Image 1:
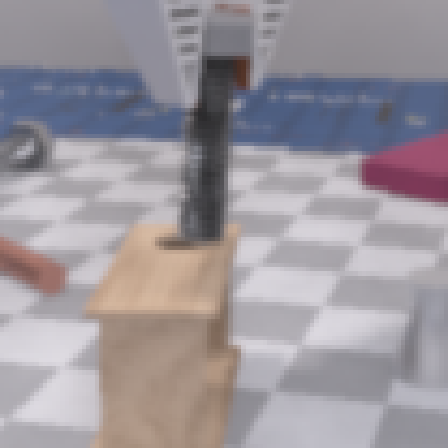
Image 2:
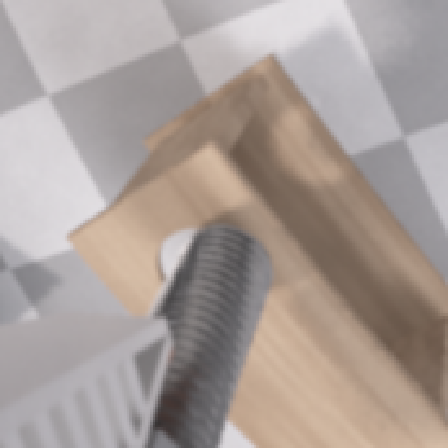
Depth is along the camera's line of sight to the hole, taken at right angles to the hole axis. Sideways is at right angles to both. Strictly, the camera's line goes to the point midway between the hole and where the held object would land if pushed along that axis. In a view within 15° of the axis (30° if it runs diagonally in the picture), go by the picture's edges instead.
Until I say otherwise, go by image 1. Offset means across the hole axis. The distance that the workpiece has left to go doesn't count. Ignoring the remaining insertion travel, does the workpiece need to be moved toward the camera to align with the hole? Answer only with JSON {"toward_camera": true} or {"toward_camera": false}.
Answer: {"toward_camera": false}
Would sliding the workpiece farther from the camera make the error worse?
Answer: No
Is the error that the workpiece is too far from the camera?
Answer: No
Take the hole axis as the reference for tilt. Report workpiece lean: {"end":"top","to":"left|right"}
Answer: {"end":"top","to":"right"}
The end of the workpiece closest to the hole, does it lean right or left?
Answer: It leans left.
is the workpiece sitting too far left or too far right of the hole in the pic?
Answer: too far right
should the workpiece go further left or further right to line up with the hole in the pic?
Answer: further left
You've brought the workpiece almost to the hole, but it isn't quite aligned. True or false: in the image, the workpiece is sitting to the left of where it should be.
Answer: False
